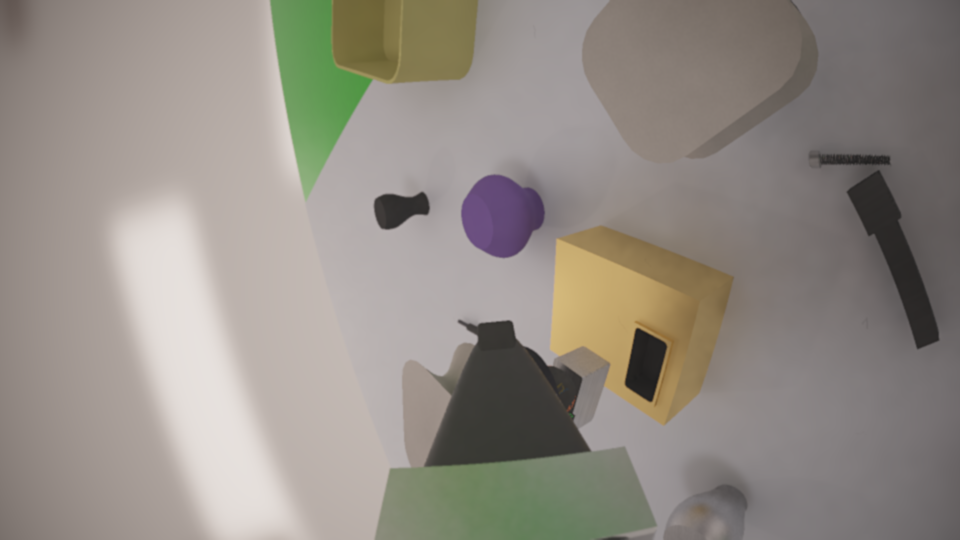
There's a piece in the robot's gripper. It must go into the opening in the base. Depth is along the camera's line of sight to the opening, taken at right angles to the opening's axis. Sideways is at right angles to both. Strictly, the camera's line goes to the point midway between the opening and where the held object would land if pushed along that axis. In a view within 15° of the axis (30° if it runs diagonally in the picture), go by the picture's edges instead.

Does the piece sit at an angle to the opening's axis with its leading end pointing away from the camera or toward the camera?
Away
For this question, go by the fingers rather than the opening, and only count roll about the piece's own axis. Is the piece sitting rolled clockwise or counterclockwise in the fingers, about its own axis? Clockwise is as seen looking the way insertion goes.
Clockwise
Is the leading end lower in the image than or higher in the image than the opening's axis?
Higher
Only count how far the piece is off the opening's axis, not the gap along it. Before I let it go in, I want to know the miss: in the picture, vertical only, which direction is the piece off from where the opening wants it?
Up
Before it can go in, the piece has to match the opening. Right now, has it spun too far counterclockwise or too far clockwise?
clockwise
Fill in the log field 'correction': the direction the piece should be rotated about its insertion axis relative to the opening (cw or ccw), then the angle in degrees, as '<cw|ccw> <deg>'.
ccw 3
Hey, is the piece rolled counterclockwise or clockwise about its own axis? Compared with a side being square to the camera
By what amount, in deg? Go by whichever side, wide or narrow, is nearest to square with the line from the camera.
35° counterclockwise
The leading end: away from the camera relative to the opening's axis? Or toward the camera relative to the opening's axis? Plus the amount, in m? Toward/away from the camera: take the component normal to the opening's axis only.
0.004 m away
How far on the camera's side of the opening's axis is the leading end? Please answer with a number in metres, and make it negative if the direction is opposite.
-0.004
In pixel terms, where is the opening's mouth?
(644, 366)
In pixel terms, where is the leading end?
(589, 383)
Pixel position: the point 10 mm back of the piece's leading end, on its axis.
(572, 392)
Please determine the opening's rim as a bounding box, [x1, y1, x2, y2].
[623, 326, 668, 404]
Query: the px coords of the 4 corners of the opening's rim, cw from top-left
(635, 326), (668, 343), (652, 404), (623, 385)
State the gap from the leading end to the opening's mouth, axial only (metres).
0.027
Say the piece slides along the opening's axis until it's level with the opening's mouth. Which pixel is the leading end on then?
(630, 357)
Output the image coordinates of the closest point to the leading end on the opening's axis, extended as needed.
(604, 394)
